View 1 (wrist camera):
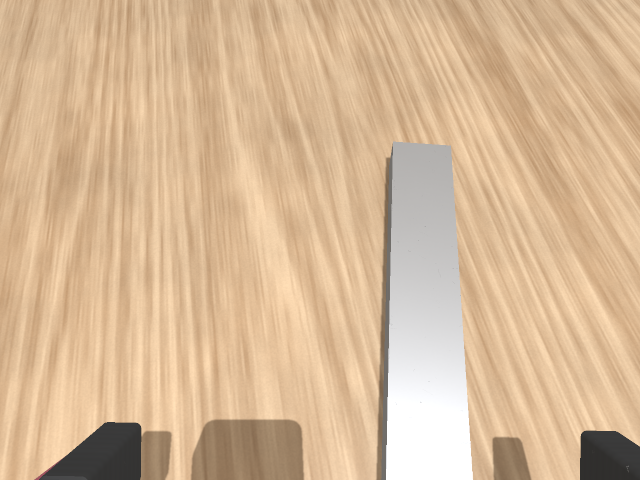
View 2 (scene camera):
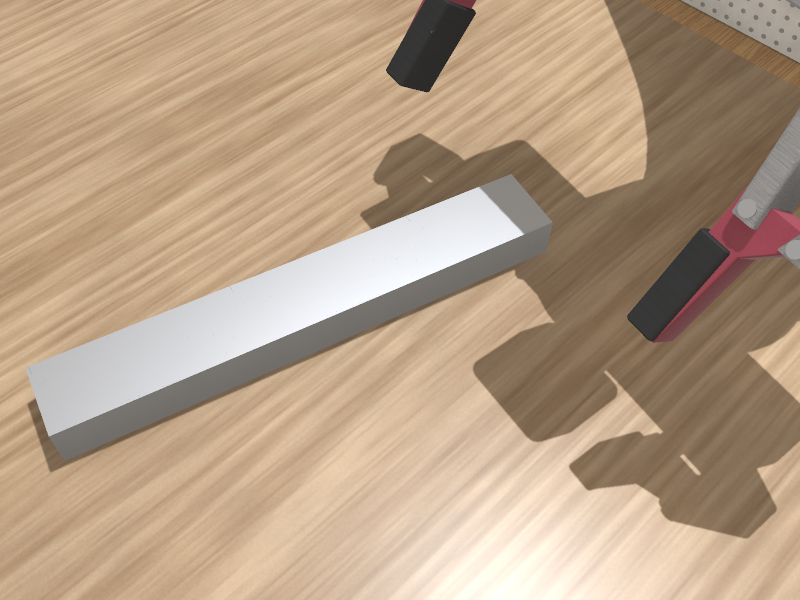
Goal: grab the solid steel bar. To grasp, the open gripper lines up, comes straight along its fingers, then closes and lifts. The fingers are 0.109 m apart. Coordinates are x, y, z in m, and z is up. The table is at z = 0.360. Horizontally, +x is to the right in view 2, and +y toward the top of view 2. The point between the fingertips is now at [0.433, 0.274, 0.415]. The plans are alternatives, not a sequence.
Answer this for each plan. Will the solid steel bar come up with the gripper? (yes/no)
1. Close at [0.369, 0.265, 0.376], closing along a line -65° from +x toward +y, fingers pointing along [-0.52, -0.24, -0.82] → yes
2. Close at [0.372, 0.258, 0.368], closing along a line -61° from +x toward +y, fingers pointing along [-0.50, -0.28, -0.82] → yes
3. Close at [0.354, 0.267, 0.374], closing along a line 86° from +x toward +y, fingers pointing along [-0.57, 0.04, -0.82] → no
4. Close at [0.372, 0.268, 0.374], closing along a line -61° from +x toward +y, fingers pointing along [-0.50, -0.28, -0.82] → yes
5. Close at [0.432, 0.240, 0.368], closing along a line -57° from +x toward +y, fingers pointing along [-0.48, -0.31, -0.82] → no
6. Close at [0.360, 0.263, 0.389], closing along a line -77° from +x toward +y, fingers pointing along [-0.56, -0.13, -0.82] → no
